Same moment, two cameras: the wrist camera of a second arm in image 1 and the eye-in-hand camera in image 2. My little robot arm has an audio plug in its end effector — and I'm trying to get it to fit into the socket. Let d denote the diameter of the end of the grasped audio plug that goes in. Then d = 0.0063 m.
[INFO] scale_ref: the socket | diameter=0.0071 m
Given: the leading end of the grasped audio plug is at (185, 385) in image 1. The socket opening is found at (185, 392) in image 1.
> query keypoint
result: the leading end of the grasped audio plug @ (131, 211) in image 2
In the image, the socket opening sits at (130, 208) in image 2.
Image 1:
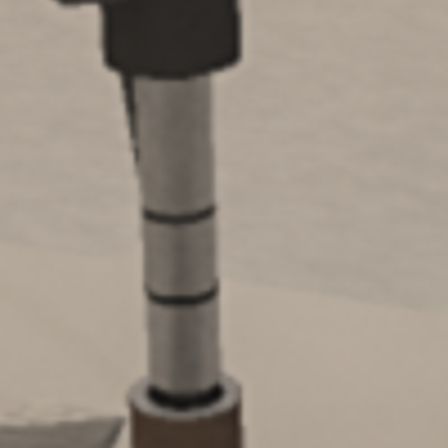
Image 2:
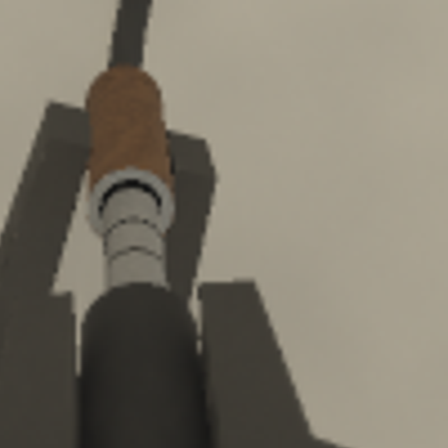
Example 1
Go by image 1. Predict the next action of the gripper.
It's lined up and straight, so slide it straight in.
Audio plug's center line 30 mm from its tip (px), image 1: (172, 58)
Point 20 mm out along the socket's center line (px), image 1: (176, 180)
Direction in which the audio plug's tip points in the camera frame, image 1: [0.03, 0.93, 0.36]
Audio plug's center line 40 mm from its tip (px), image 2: (141, 386)
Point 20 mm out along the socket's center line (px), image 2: (135, 286)
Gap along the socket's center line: 0.8 mm
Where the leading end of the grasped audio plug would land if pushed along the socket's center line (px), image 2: (131, 209)
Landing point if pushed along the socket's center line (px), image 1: (185, 393)
